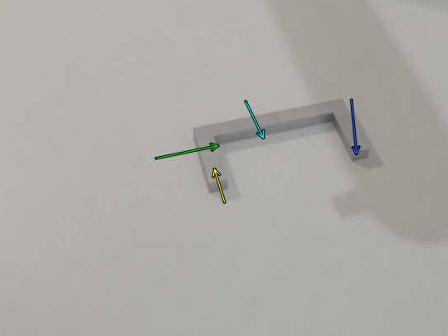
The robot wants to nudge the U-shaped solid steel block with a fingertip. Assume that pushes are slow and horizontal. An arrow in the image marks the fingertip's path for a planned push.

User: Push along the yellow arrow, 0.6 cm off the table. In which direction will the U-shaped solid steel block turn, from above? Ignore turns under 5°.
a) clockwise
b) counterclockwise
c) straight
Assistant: a
